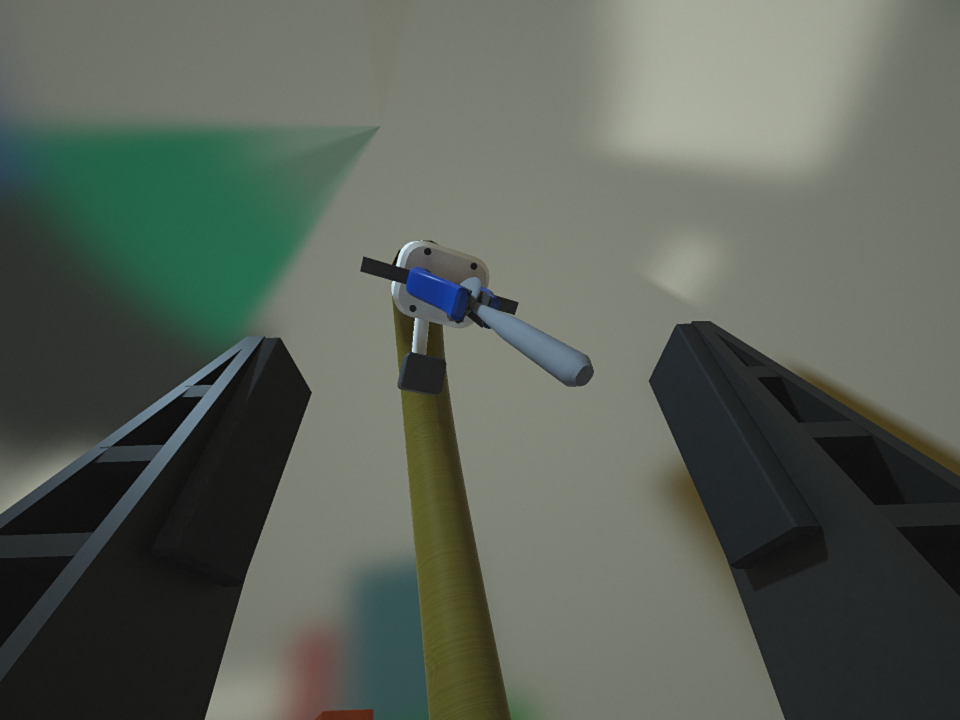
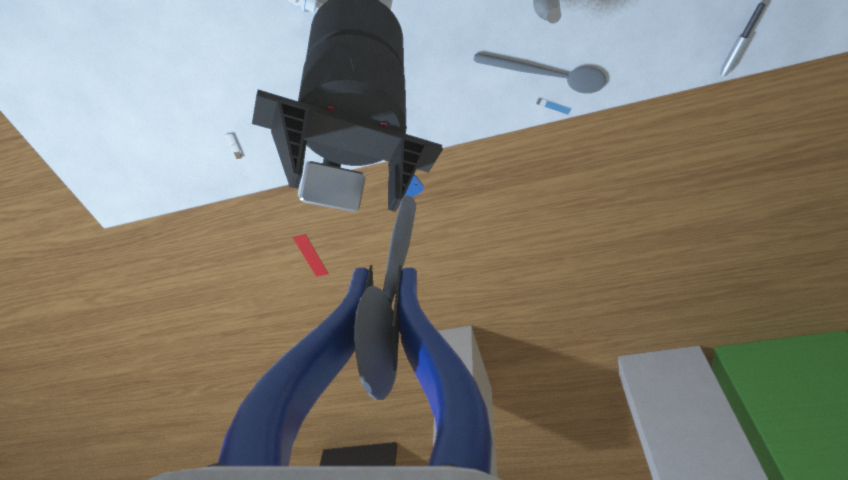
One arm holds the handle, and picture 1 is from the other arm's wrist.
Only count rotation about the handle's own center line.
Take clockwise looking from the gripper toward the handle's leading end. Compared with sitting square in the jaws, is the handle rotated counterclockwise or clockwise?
Counterclockwise
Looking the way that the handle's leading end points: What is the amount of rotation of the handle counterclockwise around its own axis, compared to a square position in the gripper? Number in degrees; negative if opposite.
18.4
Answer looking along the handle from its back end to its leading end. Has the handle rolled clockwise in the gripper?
No
